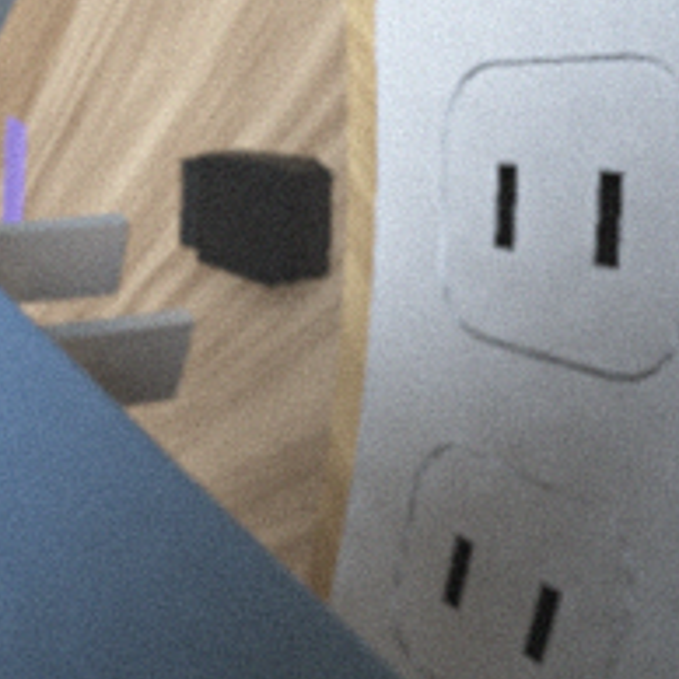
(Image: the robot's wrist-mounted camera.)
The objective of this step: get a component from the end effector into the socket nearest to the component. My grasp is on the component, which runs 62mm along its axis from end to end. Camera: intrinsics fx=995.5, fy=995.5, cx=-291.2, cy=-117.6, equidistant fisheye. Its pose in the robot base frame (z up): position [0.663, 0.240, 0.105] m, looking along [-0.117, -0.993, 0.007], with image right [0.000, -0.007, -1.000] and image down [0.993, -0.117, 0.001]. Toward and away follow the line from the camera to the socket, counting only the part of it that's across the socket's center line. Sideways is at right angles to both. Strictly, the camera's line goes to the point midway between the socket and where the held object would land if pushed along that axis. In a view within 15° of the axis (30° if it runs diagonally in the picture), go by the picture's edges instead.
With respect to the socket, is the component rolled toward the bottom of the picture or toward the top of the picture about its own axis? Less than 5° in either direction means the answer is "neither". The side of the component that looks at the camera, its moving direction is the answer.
Down

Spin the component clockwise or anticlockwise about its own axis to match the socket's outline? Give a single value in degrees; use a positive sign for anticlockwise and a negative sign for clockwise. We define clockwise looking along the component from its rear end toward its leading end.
+20

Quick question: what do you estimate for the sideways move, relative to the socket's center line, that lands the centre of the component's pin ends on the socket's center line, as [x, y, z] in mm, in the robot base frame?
[-1.2, 1.4, 0.0]

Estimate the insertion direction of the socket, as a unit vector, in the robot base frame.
[0.00, 0.00, -1.00]

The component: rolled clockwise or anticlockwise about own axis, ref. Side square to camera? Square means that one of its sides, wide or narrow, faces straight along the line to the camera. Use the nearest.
Clockwise

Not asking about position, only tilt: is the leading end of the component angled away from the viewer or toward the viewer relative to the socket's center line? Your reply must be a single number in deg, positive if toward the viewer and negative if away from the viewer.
+2

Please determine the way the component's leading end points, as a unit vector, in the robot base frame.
[-0.02, 0.04, -1.00]

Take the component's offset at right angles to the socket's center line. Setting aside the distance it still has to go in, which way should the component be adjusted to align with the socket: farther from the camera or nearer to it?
Nearer

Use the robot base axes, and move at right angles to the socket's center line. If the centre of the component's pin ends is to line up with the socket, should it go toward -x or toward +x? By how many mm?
1 mm -x

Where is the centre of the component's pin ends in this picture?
(152, 300)

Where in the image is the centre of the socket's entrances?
(555, 213)

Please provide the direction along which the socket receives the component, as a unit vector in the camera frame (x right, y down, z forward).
[1.00, 0.00, -0.01]

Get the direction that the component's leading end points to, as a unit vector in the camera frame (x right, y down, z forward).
[1.00, -0.02, -0.05]

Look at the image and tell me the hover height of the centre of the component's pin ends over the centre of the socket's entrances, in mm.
39

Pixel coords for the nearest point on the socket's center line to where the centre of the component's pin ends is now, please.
(162, 289)

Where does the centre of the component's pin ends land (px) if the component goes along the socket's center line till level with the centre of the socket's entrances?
(542, 224)

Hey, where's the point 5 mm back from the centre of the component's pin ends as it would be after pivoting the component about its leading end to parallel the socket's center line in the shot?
(85, 308)
